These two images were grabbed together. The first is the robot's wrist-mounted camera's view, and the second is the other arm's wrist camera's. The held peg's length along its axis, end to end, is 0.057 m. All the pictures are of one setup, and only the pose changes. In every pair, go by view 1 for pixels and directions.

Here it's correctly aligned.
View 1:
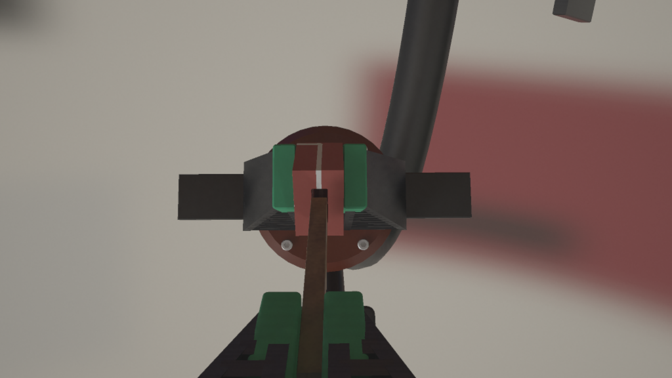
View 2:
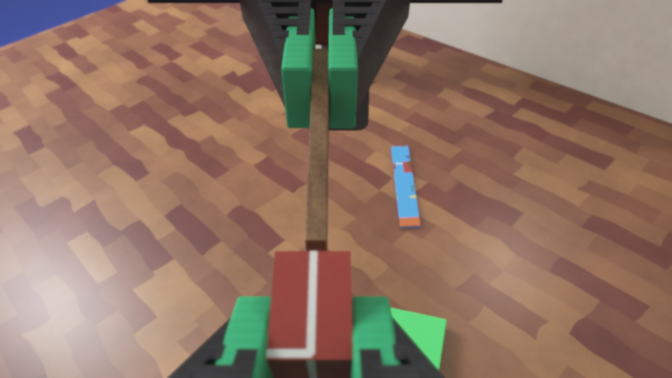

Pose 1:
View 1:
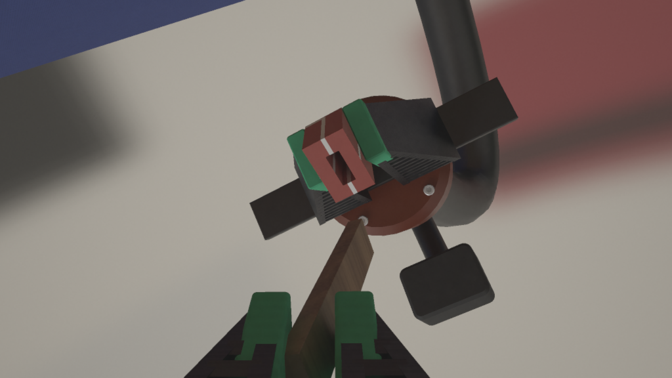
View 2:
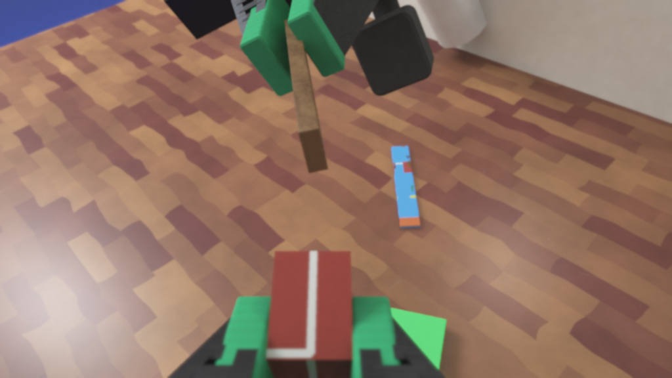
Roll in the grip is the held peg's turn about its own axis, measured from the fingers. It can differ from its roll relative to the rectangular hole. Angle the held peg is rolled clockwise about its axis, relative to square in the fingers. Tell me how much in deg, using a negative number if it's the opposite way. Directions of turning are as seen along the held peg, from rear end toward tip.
-19

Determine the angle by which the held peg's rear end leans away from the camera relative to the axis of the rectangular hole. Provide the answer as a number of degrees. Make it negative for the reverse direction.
-10

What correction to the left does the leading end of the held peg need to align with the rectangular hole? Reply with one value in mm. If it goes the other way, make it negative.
4
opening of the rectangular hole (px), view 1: (340, 168)

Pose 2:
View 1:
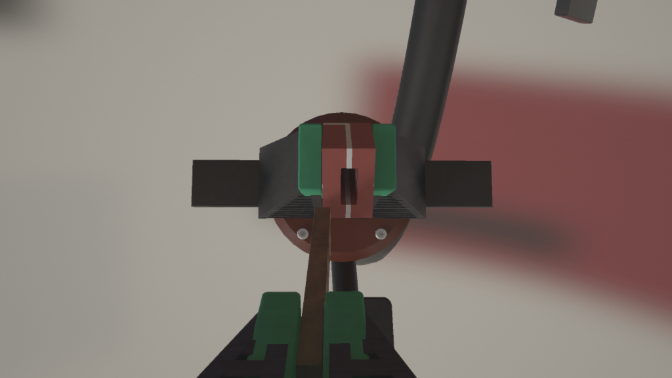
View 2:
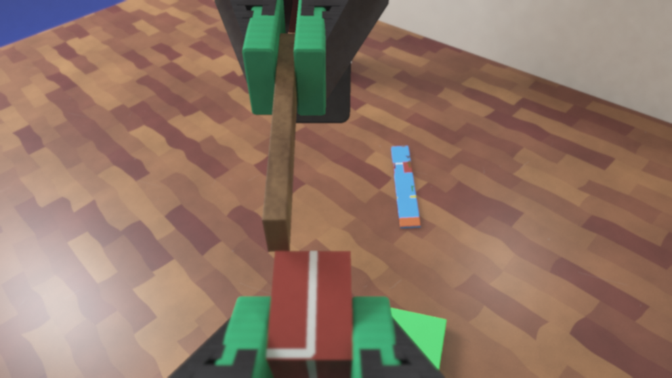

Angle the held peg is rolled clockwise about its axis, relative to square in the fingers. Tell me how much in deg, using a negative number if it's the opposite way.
0

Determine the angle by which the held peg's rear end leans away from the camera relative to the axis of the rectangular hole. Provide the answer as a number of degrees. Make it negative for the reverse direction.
-4

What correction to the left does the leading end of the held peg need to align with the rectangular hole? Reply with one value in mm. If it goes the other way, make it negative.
-7
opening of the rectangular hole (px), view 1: (349, 186)

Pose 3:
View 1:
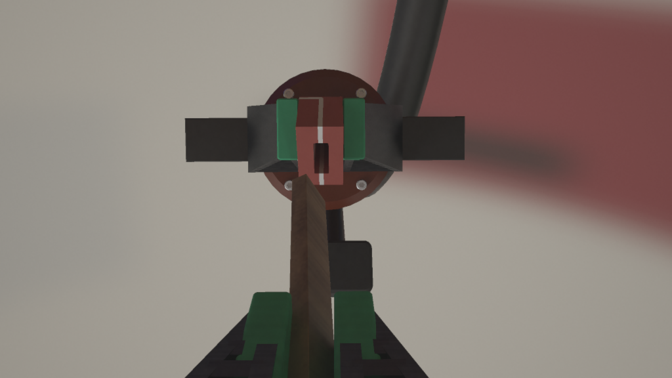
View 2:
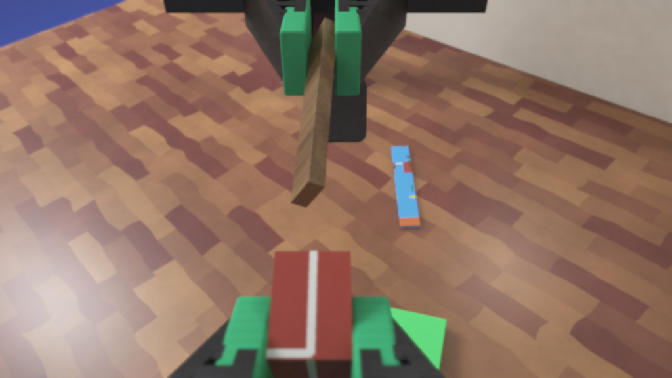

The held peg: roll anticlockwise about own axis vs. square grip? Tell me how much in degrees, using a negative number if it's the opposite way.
26

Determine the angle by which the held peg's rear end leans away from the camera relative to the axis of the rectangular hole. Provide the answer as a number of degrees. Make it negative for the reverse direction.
1

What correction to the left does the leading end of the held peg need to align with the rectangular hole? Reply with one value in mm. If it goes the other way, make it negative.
-3
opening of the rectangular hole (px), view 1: (321, 158)

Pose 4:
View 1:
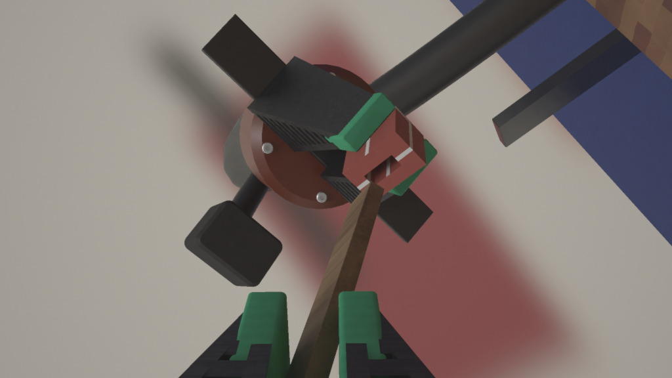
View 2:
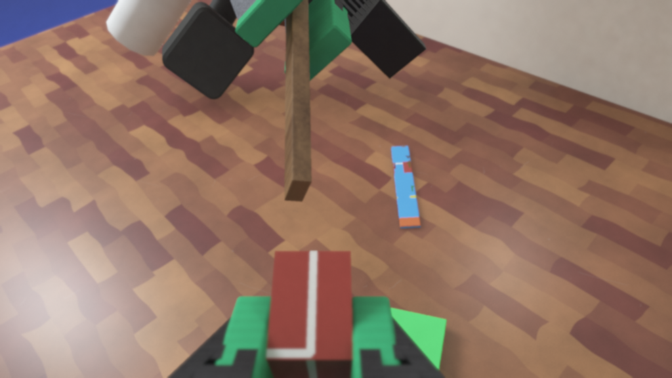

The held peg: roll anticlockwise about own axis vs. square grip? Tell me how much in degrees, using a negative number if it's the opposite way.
-30

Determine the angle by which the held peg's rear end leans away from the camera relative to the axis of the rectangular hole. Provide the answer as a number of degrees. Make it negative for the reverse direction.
5

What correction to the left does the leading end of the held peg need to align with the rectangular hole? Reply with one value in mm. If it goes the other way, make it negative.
-4
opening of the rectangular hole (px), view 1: (382, 170)
